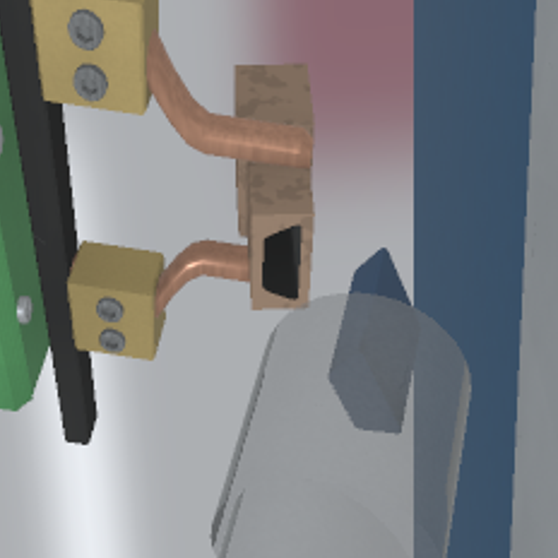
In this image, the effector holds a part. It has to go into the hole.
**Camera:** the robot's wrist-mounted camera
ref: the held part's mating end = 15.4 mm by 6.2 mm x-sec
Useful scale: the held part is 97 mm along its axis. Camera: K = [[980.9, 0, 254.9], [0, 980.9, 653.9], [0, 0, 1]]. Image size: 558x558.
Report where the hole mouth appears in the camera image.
[281, 264]
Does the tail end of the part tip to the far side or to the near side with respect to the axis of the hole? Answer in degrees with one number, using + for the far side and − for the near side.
-3
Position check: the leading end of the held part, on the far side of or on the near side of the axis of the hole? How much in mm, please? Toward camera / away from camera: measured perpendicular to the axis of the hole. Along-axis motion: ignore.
Near side, 12.0 mm
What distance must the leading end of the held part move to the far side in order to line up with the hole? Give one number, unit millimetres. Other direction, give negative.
+12.0
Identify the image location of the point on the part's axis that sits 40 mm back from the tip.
[339, 499]
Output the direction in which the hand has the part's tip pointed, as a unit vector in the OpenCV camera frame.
[0.21, -0.84, 0.49]
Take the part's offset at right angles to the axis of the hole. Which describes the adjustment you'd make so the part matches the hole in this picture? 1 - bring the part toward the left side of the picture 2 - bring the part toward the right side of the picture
1
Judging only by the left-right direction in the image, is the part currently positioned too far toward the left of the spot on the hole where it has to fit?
No
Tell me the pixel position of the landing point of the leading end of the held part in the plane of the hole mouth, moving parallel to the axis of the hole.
[369, 186]
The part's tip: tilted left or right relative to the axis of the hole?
Right
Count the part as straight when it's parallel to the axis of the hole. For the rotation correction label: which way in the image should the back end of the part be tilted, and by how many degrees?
Right, 14°
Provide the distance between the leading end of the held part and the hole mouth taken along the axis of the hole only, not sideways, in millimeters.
24.6 mm
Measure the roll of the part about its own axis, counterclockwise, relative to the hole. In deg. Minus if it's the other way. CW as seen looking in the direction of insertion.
+28
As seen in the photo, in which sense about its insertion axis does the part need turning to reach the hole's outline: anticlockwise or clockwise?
clockwise
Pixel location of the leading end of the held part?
[385, 292]
